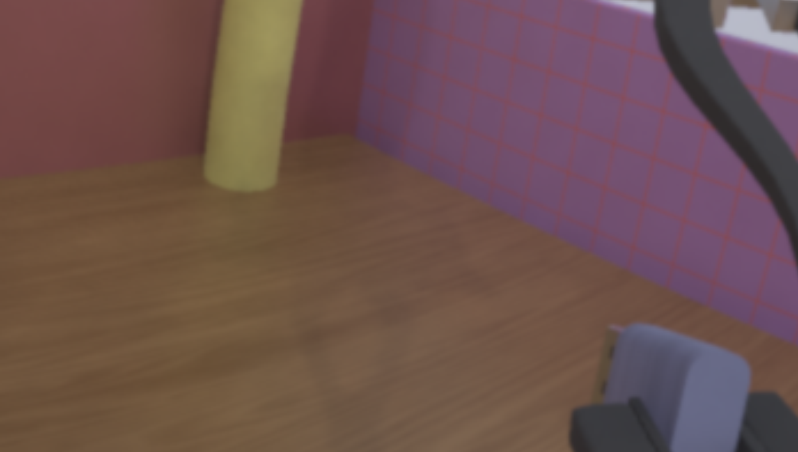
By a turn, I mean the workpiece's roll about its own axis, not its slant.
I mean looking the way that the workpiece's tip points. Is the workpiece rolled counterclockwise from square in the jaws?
No
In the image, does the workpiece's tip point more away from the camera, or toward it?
Away
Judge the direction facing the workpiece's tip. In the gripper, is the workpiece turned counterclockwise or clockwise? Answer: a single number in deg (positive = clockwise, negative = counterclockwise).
-11
